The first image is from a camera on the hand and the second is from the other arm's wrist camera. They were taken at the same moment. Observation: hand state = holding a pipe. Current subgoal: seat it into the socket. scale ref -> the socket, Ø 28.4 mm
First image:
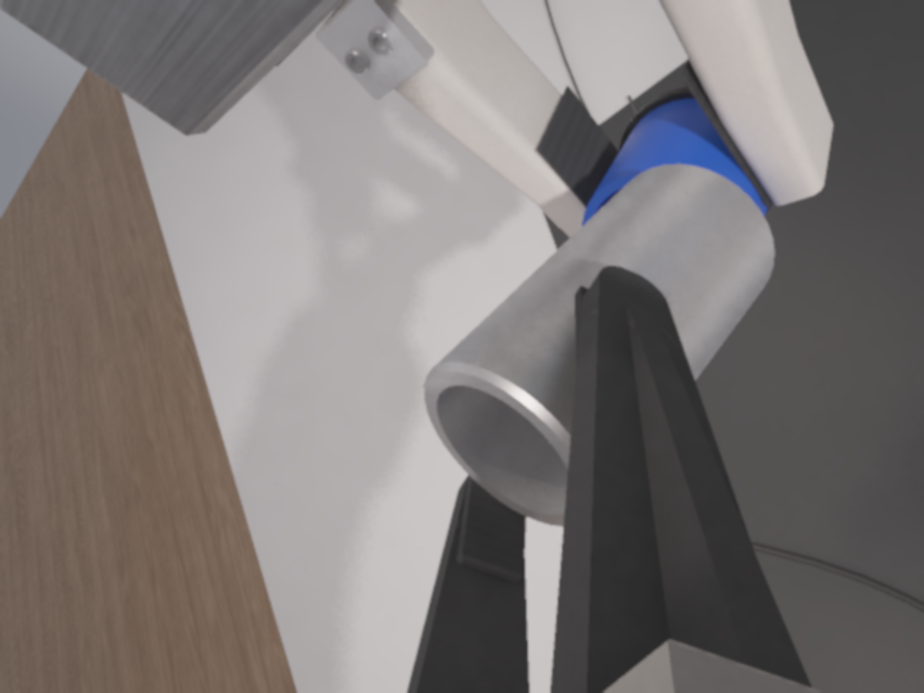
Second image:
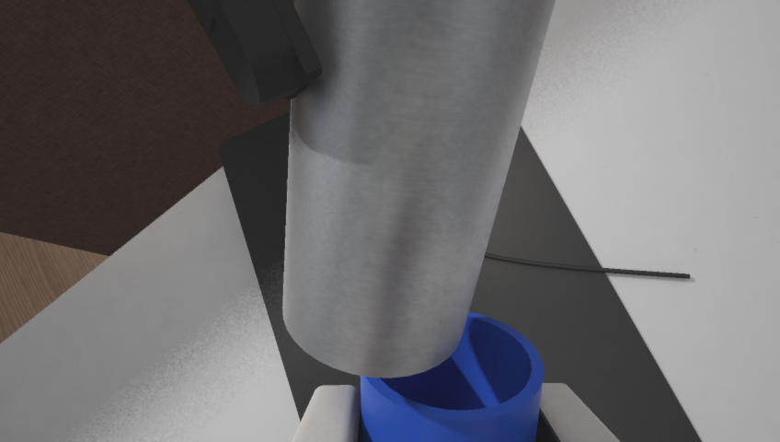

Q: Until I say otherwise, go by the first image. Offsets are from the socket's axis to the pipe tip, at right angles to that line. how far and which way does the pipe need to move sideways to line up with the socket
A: 4.2 mm left
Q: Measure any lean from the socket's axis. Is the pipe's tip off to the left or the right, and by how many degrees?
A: The right, 12°
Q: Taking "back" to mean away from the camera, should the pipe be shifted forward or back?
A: back
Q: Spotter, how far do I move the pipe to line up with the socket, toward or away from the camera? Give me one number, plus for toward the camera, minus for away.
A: -14.1 mm
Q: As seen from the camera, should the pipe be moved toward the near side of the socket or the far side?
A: far
